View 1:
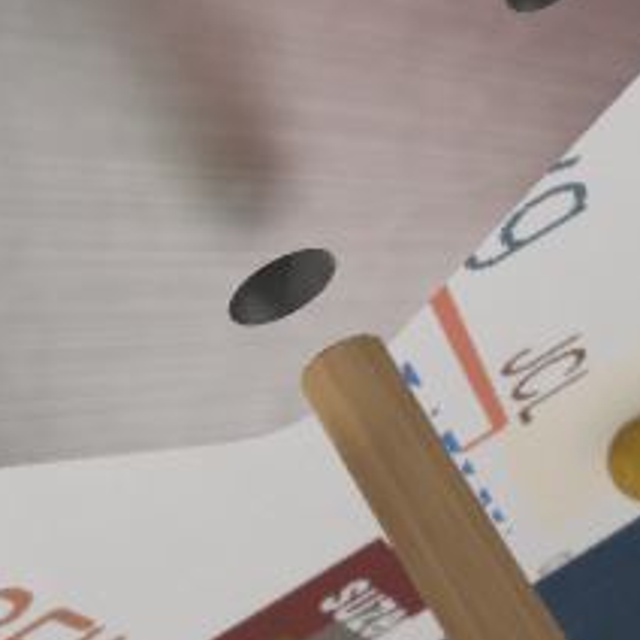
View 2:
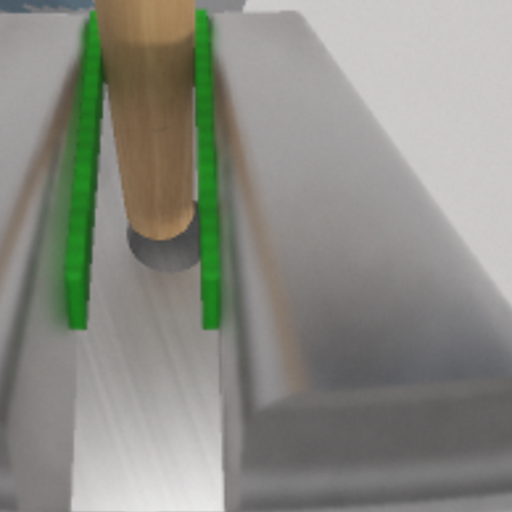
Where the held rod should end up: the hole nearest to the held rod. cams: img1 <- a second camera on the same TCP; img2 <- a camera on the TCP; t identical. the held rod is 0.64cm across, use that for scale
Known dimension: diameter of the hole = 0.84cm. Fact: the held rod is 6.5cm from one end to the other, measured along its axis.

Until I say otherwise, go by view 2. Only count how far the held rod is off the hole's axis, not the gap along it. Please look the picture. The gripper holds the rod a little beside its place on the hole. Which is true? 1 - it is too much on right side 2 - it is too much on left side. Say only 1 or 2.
2
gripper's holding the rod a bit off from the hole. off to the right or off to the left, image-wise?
to the left
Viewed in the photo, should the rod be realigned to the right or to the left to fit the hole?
Right
